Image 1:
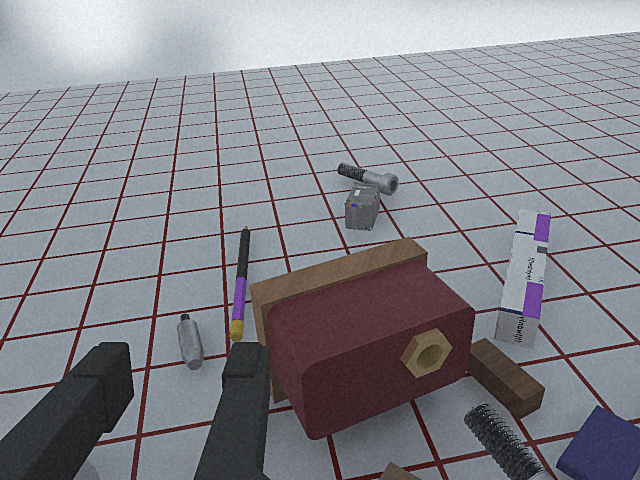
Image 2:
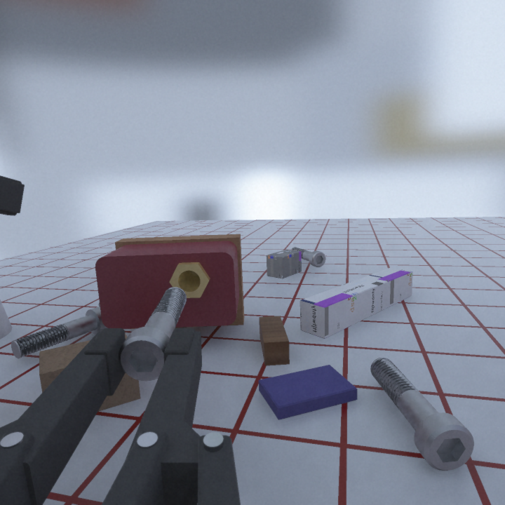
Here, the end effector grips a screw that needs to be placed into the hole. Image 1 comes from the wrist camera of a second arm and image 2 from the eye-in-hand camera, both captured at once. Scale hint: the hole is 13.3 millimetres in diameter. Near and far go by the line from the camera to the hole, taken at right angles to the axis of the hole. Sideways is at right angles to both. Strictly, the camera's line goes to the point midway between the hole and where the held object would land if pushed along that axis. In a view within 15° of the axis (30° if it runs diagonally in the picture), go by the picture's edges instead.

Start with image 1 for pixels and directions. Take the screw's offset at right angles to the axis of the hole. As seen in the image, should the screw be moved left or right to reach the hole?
Right
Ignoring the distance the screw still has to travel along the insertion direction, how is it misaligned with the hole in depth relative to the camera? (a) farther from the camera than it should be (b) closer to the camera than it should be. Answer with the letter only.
b
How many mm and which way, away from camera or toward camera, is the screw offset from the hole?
1.2 mm toward the camera.
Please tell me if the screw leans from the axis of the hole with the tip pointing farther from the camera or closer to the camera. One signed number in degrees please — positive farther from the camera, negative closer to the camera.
-4
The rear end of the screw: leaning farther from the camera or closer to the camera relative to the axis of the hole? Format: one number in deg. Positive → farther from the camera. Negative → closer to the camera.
4
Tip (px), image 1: (475, 412)
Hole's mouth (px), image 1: (429, 356)
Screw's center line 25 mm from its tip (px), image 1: (522, 468)
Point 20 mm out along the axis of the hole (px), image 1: (458, 389)
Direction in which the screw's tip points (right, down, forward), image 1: [-0.42, -0.53, 0.74]
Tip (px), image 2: (175, 297)
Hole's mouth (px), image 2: (189, 281)
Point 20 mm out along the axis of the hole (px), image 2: (182, 291)
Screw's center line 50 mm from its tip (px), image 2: (150, 347)
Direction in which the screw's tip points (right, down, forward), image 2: [0.00, -0.27, 0.96]
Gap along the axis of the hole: 32.3 mm
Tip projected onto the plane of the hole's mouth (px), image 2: (186, 280)
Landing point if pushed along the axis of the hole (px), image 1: (427, 356)
